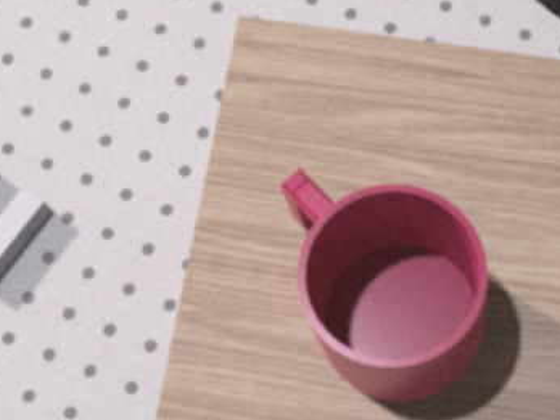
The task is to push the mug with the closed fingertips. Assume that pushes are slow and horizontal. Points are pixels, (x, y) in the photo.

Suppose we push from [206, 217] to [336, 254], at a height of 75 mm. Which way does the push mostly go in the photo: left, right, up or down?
right

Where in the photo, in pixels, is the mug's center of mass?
[389, 293]

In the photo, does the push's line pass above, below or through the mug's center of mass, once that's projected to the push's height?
Through it

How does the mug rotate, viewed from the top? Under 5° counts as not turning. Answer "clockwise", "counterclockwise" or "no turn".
no turn
